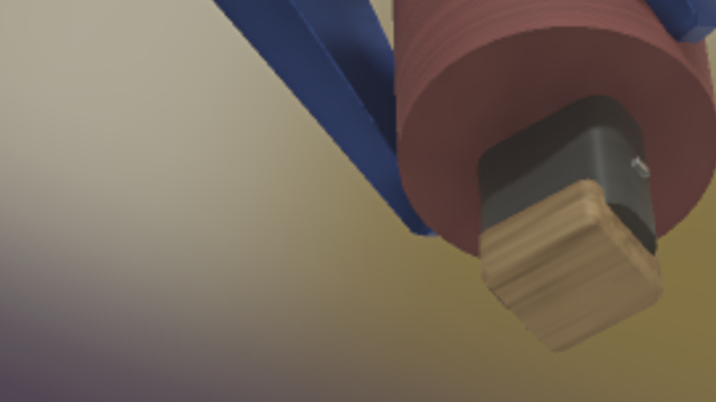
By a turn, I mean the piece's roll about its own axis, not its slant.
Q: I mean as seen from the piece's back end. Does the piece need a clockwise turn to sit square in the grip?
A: yes

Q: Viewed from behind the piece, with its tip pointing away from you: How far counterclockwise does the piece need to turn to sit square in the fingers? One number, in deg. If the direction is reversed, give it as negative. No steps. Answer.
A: -11

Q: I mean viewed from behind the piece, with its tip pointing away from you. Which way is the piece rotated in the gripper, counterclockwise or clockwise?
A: counterclockwise

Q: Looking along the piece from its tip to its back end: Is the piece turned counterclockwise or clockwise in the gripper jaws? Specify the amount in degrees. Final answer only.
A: clockwise, 11°
